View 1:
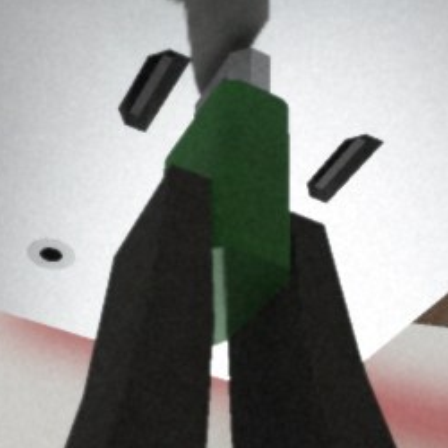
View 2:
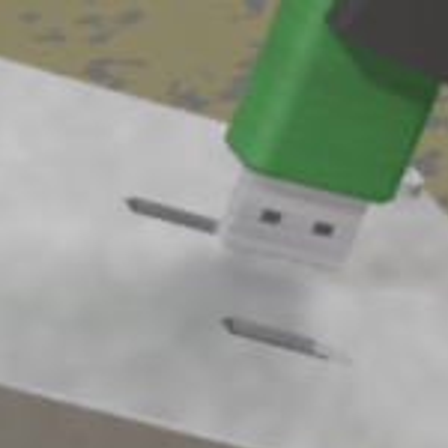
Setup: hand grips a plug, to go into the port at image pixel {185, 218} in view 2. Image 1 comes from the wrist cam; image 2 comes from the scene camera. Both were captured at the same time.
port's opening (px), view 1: [150, 90]

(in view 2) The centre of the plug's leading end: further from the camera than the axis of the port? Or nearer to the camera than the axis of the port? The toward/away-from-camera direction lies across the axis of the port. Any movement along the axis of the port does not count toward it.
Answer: nearer

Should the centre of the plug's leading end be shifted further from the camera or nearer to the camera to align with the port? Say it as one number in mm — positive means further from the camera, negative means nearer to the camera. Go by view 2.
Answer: 3.6

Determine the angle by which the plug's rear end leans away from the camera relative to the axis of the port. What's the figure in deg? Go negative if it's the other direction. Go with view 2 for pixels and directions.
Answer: -0.9
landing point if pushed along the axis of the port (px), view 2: [267, 265]
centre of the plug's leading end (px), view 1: [227, 84]
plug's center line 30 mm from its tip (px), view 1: [216, 273]
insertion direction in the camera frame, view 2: [-0.36, 0.85, 0.39]
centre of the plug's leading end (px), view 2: [274, 251]

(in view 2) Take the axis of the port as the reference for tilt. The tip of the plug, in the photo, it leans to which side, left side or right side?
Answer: right

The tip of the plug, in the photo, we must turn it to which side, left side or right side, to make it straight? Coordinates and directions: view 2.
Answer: left
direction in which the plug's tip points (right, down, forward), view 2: [-0.32, 0.86, 0.40]
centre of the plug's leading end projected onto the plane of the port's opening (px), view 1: [227, 76]
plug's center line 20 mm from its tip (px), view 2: [346, 77]

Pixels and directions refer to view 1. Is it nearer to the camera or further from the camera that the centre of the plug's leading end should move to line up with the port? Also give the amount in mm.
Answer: further, 3.3 mm

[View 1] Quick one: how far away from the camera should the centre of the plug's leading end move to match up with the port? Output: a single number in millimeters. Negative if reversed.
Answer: 3.3
